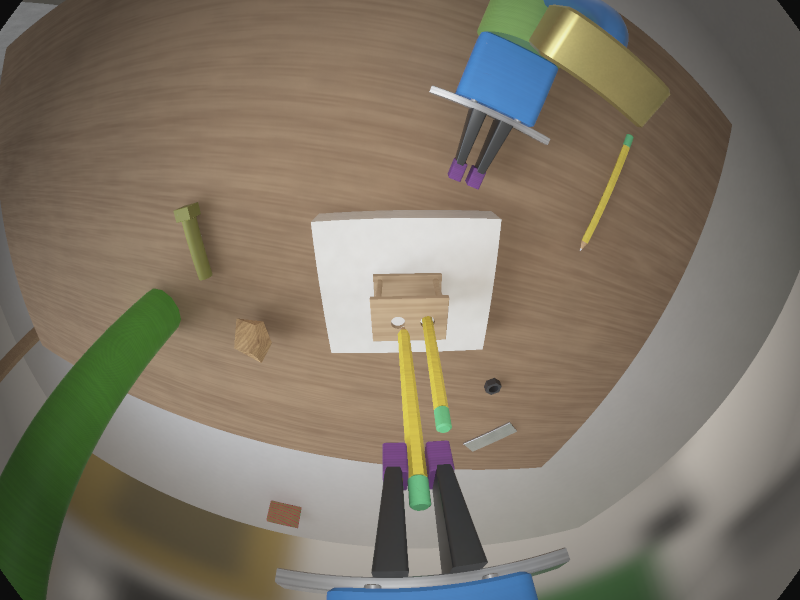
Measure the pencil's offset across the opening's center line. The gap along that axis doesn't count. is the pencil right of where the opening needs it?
yes
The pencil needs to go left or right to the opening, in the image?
Left
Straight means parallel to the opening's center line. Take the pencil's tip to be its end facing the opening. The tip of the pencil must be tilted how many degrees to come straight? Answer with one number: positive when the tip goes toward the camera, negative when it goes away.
+5.3°
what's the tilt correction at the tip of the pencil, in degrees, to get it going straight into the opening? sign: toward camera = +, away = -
+5.3°
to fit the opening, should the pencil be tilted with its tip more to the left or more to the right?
right
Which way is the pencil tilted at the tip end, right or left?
Left
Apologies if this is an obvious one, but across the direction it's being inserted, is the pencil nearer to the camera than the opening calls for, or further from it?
nearer
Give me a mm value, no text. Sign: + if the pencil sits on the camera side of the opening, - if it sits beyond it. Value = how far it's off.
3.8
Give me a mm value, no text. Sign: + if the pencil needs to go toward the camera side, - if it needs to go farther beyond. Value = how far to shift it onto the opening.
-3.8
